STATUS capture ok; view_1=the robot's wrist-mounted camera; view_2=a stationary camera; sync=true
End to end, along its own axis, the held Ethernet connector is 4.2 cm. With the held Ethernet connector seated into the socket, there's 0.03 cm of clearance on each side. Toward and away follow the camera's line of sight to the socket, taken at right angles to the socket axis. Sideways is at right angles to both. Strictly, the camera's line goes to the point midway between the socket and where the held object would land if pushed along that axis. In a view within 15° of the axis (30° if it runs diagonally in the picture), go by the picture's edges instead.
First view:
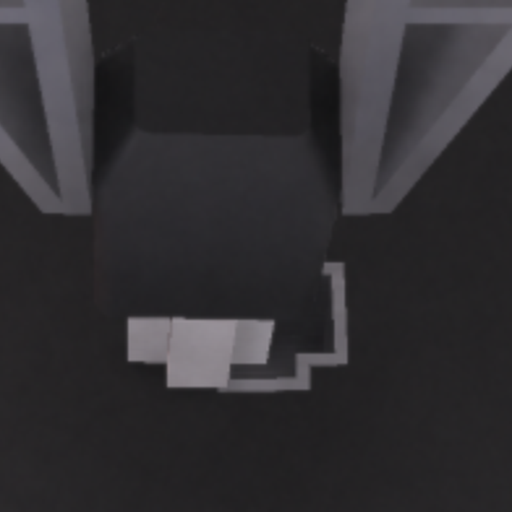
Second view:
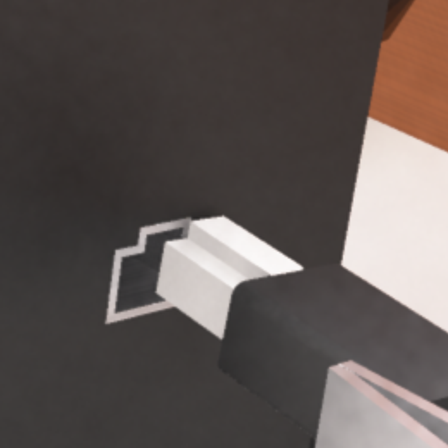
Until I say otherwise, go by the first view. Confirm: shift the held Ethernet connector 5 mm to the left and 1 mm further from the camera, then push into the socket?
No. That move goes the wrong way. Swing the held Ethernet connector's tail end 3 degrees to the left, pivoting on its tip. Shift the held Ethernet connector 5 mm to the right and 1 mm further from the camera. Then push it straight in.
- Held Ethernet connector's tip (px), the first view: (196, 327)
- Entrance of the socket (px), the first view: (261, 314)
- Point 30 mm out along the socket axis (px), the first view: (269, 164)
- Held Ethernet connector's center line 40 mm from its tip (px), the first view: (220, 100)
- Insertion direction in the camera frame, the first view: [0.00, 0.31, 0.95]
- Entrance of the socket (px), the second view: (158, 275)
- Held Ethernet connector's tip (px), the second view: (198, 259)
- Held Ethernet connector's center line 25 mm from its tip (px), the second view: (336, 353)
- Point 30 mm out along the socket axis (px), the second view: (337, 383)
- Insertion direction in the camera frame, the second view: [-0.73, -0.36, 0.58]
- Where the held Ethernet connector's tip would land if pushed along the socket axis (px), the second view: (195, 258)
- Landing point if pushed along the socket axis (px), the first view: (196, 329)
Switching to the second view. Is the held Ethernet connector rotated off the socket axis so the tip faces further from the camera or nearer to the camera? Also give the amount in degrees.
Further, 2 degrees
